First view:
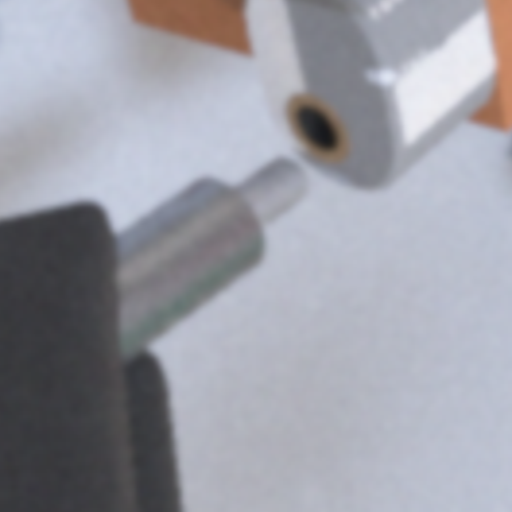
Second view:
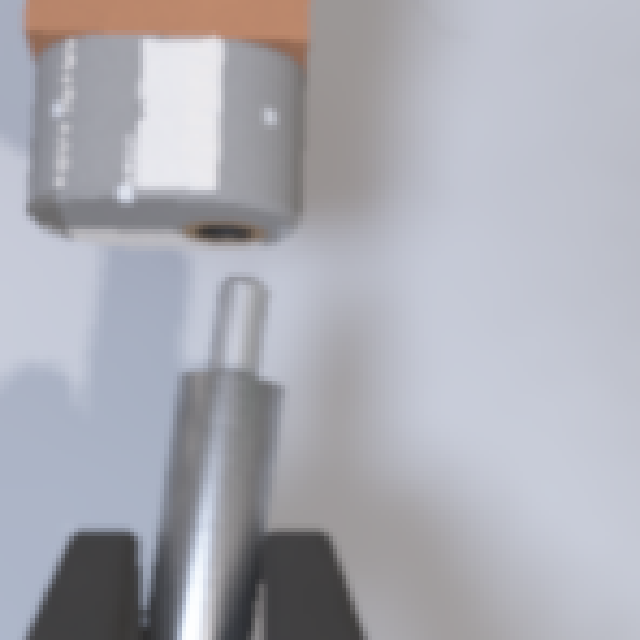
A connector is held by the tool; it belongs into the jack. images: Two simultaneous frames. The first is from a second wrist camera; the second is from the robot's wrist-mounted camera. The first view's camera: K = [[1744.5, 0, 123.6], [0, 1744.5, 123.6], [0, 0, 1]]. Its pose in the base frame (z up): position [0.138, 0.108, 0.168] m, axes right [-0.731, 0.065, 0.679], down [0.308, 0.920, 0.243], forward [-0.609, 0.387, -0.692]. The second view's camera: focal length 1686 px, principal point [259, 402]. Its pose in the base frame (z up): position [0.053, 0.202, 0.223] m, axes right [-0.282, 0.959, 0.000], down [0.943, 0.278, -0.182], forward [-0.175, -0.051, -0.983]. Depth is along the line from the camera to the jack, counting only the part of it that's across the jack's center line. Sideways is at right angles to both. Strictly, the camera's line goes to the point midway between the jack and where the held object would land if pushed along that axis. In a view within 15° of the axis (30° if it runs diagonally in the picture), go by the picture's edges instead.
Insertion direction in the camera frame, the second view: [0.04, -0.98, 0.18]
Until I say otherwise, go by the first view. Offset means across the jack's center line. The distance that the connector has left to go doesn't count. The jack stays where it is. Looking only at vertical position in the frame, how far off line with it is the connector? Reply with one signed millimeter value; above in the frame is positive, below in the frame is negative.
-2.3 mm
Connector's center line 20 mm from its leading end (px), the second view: [220, 468]
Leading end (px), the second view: [245, 281]
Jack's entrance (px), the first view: [317, 128]
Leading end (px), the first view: [294, 174]
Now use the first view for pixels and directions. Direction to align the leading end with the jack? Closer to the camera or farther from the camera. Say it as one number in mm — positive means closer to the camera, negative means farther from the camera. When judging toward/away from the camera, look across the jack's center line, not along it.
1.1
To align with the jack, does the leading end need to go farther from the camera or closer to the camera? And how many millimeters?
1.1 mm closer
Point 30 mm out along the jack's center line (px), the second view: [212, 513]
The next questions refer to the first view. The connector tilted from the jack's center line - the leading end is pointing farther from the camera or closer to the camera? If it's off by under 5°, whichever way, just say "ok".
ok
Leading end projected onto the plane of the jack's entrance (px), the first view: [326, 148]
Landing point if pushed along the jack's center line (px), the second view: [247, 231]
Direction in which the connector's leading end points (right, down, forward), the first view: [0.71, -0.45, 0.54]
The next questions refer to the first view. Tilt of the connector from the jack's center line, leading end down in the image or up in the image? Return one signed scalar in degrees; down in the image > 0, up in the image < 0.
4
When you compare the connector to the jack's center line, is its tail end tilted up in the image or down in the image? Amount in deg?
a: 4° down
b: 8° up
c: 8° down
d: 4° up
d
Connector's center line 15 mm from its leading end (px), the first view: [200, 241]
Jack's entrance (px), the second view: [223, 232]
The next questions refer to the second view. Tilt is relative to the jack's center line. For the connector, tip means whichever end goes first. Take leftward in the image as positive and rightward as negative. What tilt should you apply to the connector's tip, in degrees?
5°
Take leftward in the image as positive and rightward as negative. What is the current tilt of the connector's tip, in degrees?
-5°
